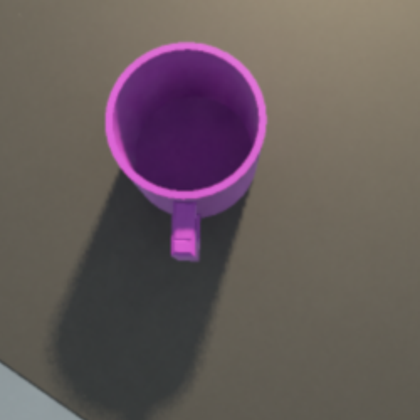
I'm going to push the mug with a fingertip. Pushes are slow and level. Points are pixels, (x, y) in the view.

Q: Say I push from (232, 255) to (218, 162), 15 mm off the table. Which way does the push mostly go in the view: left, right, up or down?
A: up

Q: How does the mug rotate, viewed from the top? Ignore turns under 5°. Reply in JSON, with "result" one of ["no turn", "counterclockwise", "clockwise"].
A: {"result": "counterclockwise"}
